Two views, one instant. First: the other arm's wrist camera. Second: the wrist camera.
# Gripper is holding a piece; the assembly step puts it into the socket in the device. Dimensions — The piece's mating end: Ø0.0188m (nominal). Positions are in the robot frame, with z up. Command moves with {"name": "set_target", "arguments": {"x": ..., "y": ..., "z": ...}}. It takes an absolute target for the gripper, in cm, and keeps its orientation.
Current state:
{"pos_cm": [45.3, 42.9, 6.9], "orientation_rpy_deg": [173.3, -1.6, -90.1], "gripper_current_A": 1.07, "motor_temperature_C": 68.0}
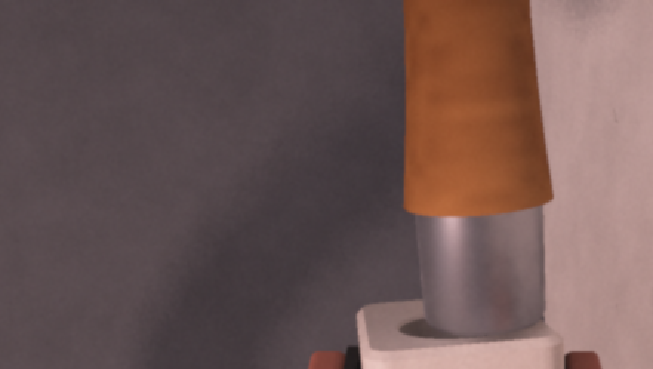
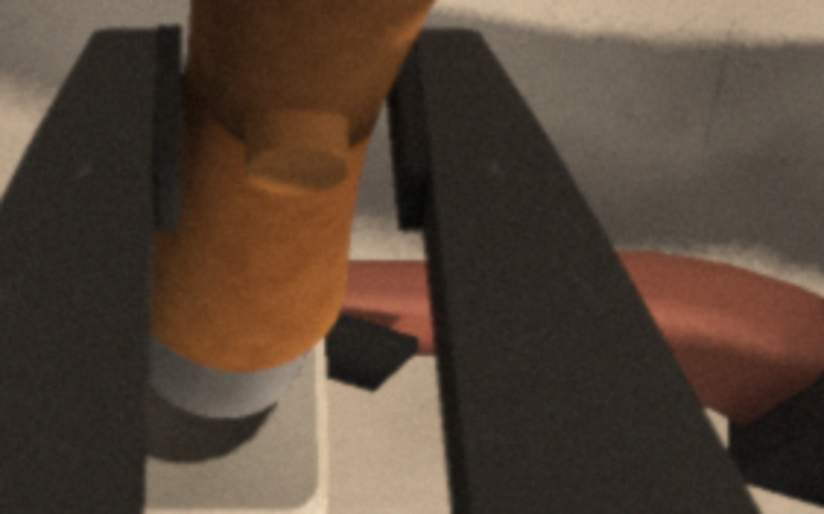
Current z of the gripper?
6.9 cm

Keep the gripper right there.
{"name": "set_target", "arguments": {"x": 45.3, "y": 42.9, "z": 6.9}}
